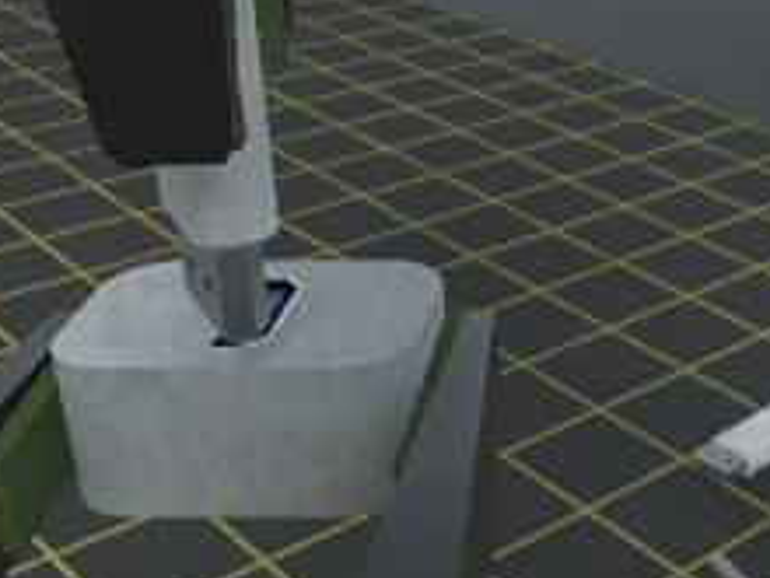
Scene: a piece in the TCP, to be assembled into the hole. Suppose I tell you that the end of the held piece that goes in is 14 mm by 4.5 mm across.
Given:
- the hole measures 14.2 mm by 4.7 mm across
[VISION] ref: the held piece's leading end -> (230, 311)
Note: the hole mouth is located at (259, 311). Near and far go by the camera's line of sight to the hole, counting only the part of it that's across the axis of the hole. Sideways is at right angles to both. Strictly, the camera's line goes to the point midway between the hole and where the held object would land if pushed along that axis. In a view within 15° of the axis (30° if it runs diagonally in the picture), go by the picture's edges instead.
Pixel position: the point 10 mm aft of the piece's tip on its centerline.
(217, 209)
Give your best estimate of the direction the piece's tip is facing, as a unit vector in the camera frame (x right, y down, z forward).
[0.00, 0.95, 0.33]
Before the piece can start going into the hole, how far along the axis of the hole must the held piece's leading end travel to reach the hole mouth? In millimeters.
3 mm
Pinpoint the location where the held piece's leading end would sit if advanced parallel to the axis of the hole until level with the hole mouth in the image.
(235, 343)
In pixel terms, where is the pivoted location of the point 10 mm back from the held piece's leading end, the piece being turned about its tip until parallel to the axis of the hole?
(215, 211)
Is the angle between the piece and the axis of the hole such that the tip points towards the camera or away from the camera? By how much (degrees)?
Towards, 3°
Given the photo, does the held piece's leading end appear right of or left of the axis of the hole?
Left
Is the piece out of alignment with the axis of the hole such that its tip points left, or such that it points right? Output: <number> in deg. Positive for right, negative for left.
-1
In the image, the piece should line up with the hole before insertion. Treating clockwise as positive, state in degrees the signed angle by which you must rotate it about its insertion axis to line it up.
+34°
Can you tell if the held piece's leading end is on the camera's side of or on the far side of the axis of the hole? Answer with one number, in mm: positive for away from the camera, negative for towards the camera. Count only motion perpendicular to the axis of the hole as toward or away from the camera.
-6
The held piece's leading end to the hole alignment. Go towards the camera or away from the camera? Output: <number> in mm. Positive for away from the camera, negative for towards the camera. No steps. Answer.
6
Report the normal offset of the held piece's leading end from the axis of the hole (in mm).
6 mm
